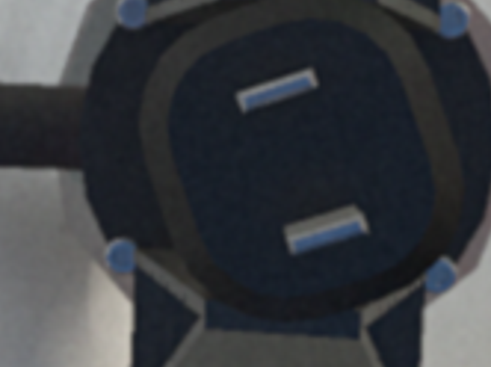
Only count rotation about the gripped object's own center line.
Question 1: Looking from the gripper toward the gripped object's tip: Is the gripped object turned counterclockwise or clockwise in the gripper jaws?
Clockwise
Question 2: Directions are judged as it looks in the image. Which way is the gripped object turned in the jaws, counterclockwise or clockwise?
Counterclockwise
